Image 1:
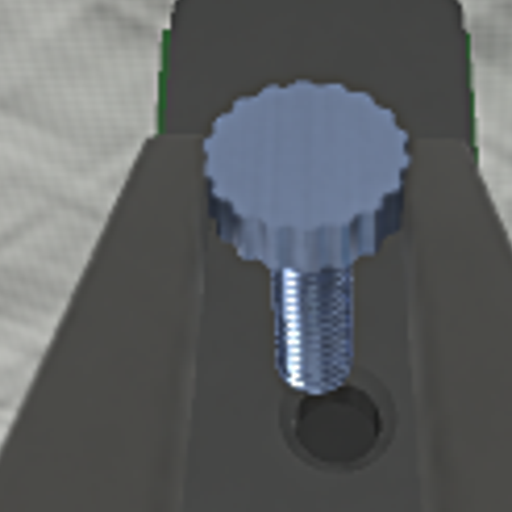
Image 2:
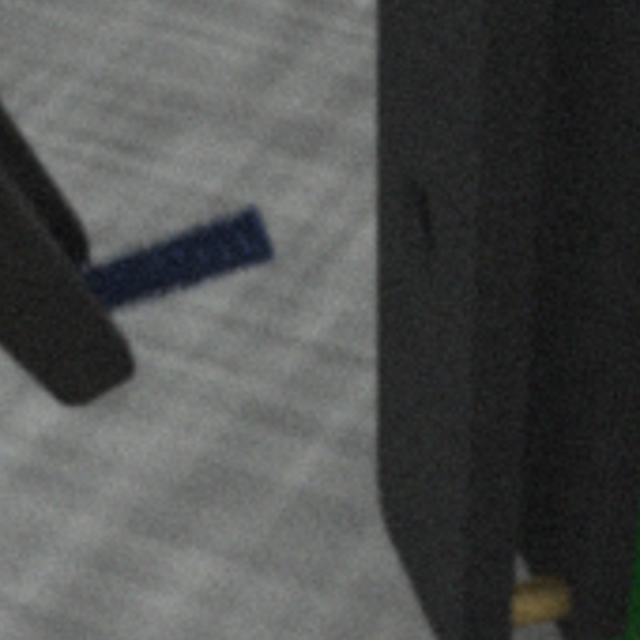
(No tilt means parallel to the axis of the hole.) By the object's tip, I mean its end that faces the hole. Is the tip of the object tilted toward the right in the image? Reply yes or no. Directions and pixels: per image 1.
yes

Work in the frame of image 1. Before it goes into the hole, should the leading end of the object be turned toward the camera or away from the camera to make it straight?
away

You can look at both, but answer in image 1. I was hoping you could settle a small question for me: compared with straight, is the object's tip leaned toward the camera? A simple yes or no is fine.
Yes

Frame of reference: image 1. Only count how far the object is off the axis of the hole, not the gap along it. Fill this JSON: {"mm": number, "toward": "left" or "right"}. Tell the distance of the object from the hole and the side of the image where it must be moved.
{"mm": 2.0, "toward": "right"}

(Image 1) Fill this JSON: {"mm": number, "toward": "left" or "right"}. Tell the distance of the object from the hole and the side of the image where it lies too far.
{"mm": 2.0, "toward": "left"}

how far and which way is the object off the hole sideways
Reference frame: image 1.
2.0 mm left

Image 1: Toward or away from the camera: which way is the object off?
Toward the camera

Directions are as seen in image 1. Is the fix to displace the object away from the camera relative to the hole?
Yes

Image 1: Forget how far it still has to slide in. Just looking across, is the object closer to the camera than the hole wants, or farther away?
closer
